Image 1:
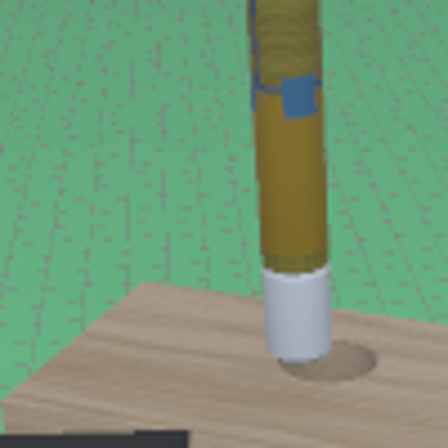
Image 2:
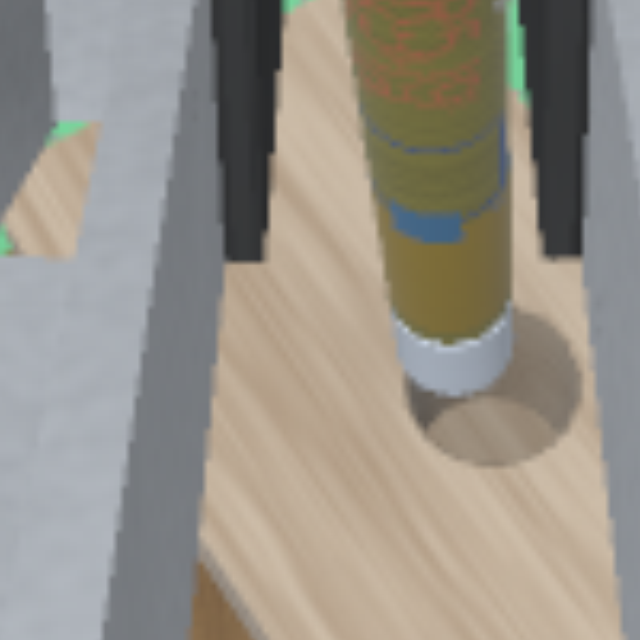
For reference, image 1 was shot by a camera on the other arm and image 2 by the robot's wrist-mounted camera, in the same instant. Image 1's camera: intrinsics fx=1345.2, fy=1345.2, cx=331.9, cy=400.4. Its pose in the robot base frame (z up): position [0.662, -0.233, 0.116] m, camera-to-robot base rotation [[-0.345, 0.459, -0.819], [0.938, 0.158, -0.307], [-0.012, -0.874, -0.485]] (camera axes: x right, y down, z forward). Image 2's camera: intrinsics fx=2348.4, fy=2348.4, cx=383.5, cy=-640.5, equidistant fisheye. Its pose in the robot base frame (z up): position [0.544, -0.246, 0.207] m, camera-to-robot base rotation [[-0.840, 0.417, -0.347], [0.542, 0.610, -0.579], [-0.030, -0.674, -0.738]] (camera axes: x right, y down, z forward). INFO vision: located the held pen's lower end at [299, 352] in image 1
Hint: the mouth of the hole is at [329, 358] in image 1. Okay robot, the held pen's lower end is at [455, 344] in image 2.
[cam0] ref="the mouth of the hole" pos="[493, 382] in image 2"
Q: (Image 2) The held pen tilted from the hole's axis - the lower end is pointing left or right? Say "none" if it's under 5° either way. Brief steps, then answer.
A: Lower end at [455, 344]
50 mm back along its center line: [431, 71]
If it were straight, that would be at [451, 70]
The difference has a component of 20.7 px left
At about 17.65 px/mm, that's 20.7 / 17.65 = 1.2 mm
Its back end leans asin(1.2 / 50) = 1° that way, so its lower end points right
Answer: none

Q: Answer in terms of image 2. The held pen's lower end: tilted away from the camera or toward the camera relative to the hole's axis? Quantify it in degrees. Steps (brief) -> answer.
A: If it were straight, the held pen would be seen about 18° from end-on
It's seen about 18° from end-on
Its back end leans 18 - 18 = 0°
Answer: 0°

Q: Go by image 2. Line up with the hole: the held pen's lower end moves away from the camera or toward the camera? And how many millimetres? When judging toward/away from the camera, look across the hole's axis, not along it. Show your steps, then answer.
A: Image 2: lower end at [455, 344], hole at [493, 382]
Image 1: lower end at [299, 352], hole at [329, 358]
Let g be the gap along the axis, d the offset away from image 2's camera, and s the offset to the right in image 2
s ≈ -2.9 mm
In image 2 it looks 2.8 mm out along the axis: 0.3 g + 0.95 d + 0.03 s = 2.8
In image 1 it looks 1.0 mm out along the axis: 0.89 g + 0.38 d + 0.26 s = 1.0
Solving: g = 0.8 mm, d = 2.8 mm
Answer: Toward, 2.8 mm

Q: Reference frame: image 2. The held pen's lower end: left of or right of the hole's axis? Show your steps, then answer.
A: Lower end at [455, 344], hole at [493, 382]
Gap along the axis ≈ 0.8 mm
Pushed straight in, it lands at [455, 347]
Its miss has a component of 38.7 px left
Scale that way ≈ 13.31 px/mm
Offset = 38.7 / 13.31 = 2.9 mm
Answer: Left
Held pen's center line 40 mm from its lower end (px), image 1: [285, 56]
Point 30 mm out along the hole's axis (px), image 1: [326, 142]
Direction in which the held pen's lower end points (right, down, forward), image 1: [0.03, 0.87, 0.50]
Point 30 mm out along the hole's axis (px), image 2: [498, 244]
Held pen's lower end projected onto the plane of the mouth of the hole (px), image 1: [299, 357]

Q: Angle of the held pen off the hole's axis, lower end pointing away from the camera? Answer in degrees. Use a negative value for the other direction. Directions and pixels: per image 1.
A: 1
